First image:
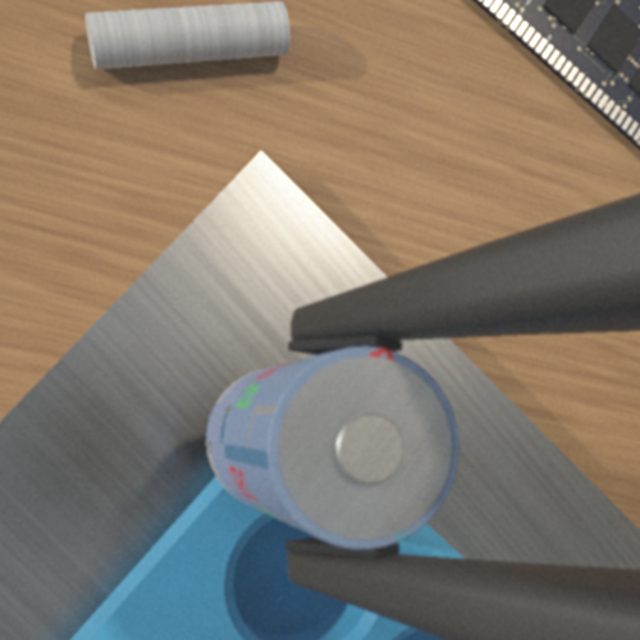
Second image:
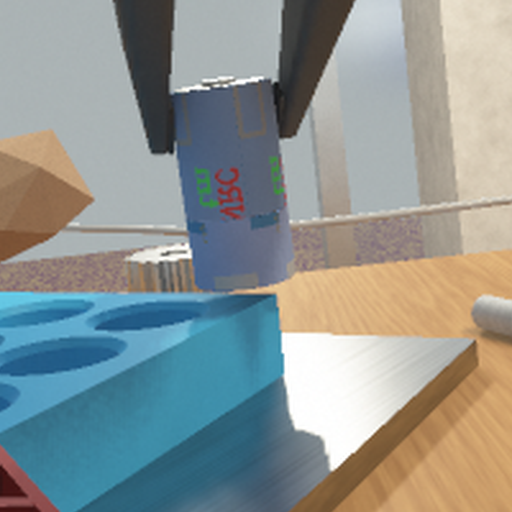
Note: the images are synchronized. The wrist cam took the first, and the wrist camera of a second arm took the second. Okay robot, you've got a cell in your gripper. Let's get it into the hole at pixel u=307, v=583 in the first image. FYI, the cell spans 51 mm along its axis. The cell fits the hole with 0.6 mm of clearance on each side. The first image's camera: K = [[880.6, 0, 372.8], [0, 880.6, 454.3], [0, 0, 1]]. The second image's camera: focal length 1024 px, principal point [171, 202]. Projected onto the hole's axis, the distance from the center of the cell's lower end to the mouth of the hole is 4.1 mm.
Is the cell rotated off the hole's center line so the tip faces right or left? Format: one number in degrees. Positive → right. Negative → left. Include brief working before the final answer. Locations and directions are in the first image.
Tip at [278, 439]
50 mm back along its center line: [368, 448]
If it were straight, that would be at [354, 436]
The difference has a component of 14.3 px right
At about 7.53 px/mm, that's 14.3 / 7.53 = 1.9 mm
Its tail end leans asin(1.9 / 50) = 2° that way, so its tip points left
Answer: -2

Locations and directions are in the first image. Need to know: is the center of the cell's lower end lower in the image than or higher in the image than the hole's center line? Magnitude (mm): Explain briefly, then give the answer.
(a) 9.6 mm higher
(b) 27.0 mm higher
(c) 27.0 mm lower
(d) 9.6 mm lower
Tip at [278, 439], hole at [307, 583]
Gap along the axis ≈ 4.1 mm
Pushed straight in, it lands at [273, 439]
Its miss has a component of 144.4 px up in the image
Scale that way ≈ 5.35 px/mm
Offset = 144.4 / 5.35 = 27.0 mm
Answer: b

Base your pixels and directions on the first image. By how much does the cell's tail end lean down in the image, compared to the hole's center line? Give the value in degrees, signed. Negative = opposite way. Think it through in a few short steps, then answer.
Tip at [278, 439]
50 mm back along its center line: [368, 448]
If it were straight, that would be at [354, 436]
The difference has a component of 12.0 px down in the image
At about 7.85 px/mm, that's 12.0 / 7.85 = 1.5 mm
Its tail end leans asin(1.5 / 50) = 2° that way, so its tip points up in the image
Answer: 2
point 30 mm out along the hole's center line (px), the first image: [350, 611]
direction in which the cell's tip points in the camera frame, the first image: [-0.33, -0.04, 0.94]
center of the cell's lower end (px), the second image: [245, 278]
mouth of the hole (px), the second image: [147, 314]
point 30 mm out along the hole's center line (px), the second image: [132, 194]
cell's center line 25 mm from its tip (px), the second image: [232, 183]
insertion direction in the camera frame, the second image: [0.12, 0.99, 0.10]
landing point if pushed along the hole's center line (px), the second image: [247, 294]

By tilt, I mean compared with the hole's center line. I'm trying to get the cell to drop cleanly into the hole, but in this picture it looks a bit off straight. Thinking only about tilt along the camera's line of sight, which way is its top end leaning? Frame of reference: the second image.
Toward the camera

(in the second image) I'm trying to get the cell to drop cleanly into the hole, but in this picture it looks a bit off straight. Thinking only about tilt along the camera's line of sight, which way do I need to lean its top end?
Away from the camera
